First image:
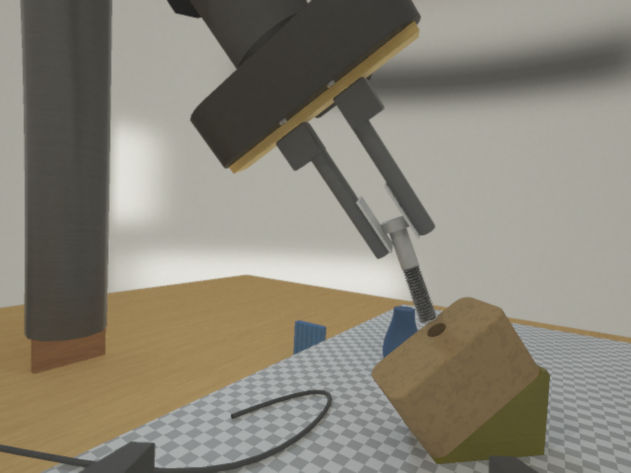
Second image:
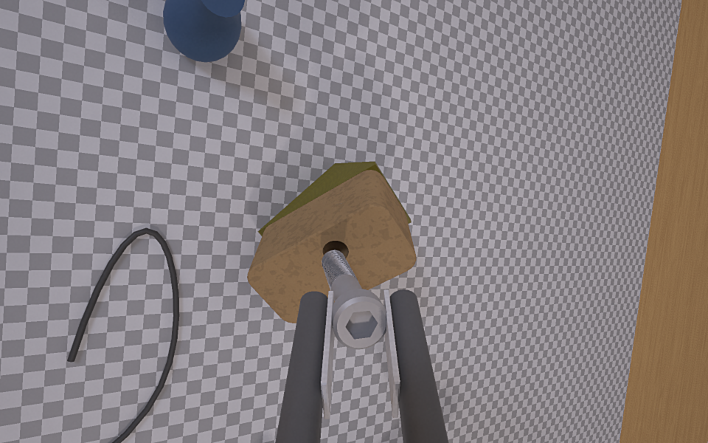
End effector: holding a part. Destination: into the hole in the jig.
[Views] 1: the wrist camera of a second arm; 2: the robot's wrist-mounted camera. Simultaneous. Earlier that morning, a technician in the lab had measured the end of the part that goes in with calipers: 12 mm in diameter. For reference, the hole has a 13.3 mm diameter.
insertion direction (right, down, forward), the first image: [0.57, 0.81, 0.15]
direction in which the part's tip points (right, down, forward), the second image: [-0.18, -0.20, 0.96]
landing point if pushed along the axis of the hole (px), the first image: (435,330)
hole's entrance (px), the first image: (436,330)

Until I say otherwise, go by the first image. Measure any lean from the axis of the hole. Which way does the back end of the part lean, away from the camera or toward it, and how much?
Away from the camera, 13.4 degrees.

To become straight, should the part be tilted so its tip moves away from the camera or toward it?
It should be tilted so its tip moves away from the camera.
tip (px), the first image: (428,320)
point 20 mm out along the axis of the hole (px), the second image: (334,275)
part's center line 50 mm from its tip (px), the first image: (403,246)
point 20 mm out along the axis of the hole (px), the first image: (420,305)
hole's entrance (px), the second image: (335,251)
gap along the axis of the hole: 8.6 mm

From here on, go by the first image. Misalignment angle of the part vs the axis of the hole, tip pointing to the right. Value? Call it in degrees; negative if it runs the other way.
-14.9

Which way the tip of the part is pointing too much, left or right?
It points too much to the left.
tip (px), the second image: (333,261)

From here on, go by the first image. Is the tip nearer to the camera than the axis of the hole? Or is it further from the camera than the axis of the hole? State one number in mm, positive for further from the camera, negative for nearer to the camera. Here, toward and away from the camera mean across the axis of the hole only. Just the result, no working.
0.2
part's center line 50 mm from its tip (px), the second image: (351,301)
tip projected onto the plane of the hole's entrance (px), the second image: (334,251)

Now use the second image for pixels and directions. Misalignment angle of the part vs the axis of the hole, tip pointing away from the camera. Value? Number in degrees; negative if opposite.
17.8

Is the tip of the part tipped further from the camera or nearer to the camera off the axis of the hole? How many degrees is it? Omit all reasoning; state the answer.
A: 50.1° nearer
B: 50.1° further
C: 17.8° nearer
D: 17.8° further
D

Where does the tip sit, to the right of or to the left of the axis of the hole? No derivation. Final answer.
left

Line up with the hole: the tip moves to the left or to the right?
right
